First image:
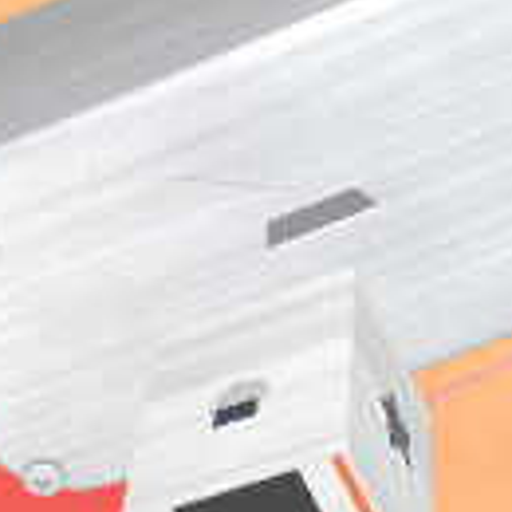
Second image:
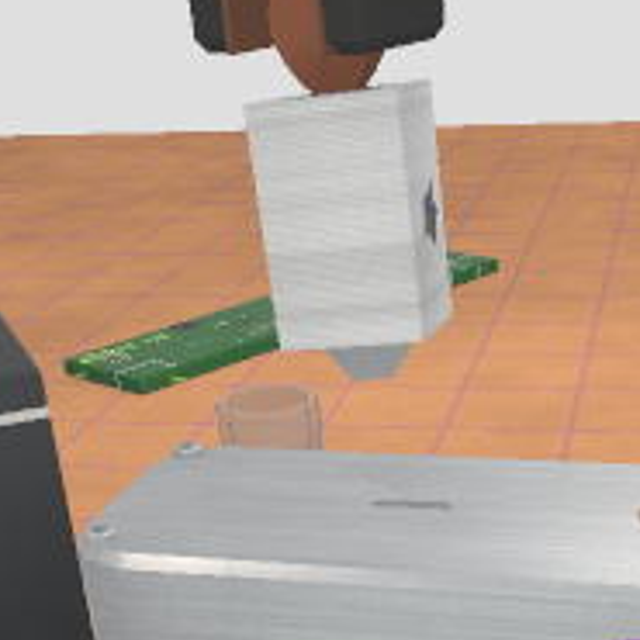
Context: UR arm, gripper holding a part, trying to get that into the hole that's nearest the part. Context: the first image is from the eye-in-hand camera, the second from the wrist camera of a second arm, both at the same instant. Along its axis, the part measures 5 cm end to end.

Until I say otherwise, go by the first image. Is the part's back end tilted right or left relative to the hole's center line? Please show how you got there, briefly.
Tip at (297, 340)
20 mm back along its center line: (286, 469)
If it were straight, that would be at (312, 475)
The difference has a component of 25.0 px left
At about 12.26 px/mm, that's 25.0 / 12.26 = 2.0 mm
Its back end leans asin(2.0 / 20) = 6° that way, so its tip points right
So: Left
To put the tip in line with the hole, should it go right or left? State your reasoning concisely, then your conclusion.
Tip at (297, 340), hole at (317, 217)
Gap along the axis ≈ 17.7 mm
Pushed straight in, it lands at (286, 241)
Its miss has a component of 33.6 px left
Scale that way ≈ 10.14 px/mm
Offset = 33.6 / 10.14 = 3.3 mm
So: Right
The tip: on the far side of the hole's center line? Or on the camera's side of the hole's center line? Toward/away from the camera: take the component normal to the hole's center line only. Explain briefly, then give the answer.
The first image: tip at (297, 340), hole at (317, 217)
The second image: tip at (374, 378), hole at (411, 502)
Let g be the gap along the axis, d the offset away from the first image's camera, and s the offset to the right in the first image
s ≈ -3.3 mm
In the first image it looks 10.9 mm out along the axis: 0.51 g + 0.86 d + 0.01 s = 10.9
In the second image it looks 16.3 mm out along the axis: 0.92 g - 0.32 d - 0.2 s = 16.3
Solving: g = 17.8 mm, d = 2.2 mm
So: Far side
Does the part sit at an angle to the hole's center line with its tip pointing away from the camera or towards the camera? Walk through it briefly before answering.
If it were straight, the part would be seen about 34° from end-on
It's seen about 32° from end-on
Its back end leans 34 - 32 = 2° towards the camera, so its tip points away from the camera
So: Away
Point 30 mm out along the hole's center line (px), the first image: (342, 394)
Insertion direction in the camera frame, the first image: [-0.02, -0.30, 0.95]
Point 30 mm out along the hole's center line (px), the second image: (400, 279)
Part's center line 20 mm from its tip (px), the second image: (354, 215)
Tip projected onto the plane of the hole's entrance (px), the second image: (382, 504)
